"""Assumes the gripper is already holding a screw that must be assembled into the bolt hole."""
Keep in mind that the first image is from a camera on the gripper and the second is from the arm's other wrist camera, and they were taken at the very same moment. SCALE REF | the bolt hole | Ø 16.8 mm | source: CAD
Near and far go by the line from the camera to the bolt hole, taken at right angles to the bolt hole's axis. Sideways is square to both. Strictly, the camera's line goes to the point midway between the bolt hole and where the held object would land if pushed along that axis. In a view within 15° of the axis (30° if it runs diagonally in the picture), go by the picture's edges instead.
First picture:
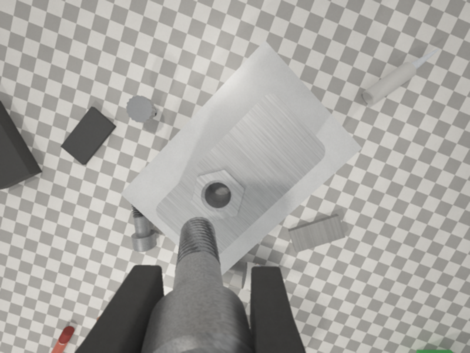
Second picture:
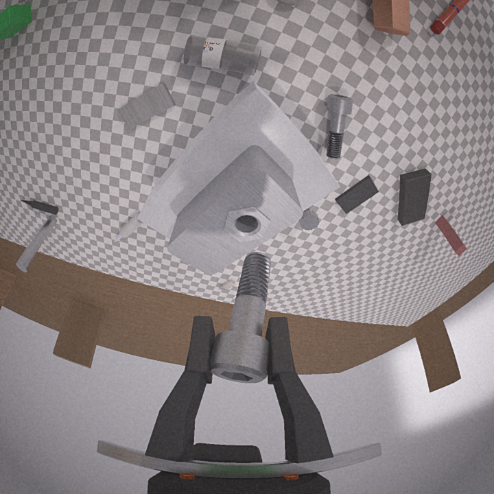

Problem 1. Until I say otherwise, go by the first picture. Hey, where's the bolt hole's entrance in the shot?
[217, 196]

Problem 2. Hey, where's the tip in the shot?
[197, 232]

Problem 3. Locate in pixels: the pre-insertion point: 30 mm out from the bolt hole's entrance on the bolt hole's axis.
[212, 211]

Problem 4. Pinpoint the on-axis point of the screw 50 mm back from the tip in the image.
[198, 320]

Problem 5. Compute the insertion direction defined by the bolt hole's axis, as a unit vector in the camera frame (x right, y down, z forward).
[0.01, -0.17, 0.98]

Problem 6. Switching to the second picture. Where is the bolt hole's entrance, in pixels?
[246, 226]

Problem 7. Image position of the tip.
[257, 261]

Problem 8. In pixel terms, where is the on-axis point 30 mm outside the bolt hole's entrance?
[247, 257]

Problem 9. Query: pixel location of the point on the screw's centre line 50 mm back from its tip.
[243, 340]

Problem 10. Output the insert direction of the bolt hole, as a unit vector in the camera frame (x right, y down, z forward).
[0.00, -0.74, 0.67]

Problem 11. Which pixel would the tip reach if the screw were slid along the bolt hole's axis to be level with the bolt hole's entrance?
[255, 218]

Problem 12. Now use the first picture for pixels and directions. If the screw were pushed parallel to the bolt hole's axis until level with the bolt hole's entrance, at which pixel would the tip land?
[208, 207]

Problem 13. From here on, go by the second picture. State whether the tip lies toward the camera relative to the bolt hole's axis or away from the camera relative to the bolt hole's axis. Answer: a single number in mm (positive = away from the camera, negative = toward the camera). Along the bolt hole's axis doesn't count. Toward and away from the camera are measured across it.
-6.6

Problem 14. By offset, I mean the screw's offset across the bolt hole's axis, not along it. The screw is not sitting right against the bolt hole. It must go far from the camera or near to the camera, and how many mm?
Far from the camera, by 6.6 mm.

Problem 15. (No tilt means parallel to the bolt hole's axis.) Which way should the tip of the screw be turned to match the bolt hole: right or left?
Left

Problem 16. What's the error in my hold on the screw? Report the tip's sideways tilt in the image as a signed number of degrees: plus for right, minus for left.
9°

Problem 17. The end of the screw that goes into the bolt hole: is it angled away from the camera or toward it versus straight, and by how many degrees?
Away from the camera, 4°

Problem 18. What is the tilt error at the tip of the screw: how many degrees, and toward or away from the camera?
4° away from the camera

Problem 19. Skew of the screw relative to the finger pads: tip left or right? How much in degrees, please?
right, 10°

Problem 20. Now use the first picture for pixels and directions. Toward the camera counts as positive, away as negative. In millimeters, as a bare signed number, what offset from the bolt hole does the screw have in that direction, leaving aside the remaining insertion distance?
-8.7

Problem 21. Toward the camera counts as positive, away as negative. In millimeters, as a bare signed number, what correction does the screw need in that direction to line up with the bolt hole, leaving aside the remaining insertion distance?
8.7
